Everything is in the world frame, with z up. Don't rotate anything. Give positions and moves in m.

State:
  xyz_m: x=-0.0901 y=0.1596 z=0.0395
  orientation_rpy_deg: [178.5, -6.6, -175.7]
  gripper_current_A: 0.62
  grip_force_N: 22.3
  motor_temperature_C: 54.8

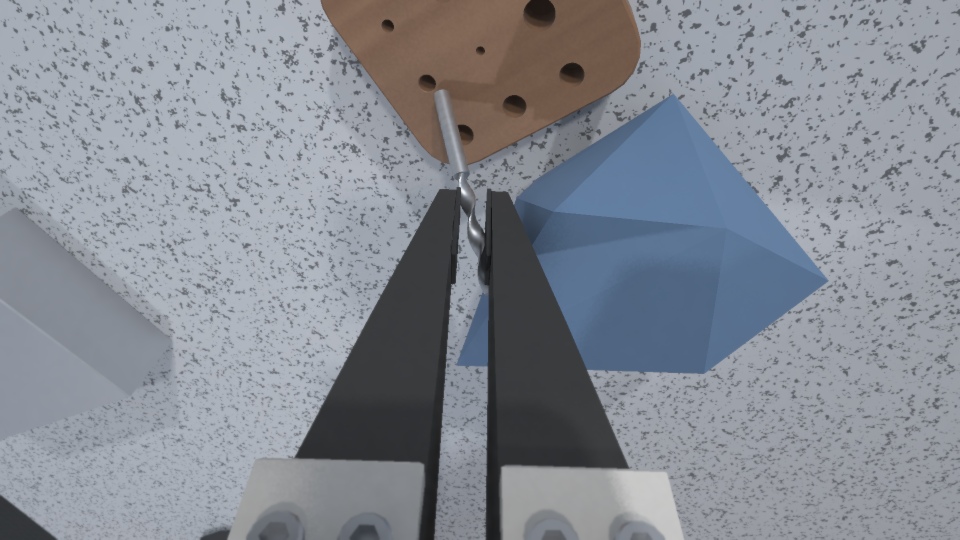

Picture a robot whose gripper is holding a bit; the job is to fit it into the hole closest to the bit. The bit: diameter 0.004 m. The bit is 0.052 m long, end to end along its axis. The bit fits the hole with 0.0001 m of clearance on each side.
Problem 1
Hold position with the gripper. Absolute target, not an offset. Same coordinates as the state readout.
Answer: x=-0.0901 y=0.1596 z=0.0395
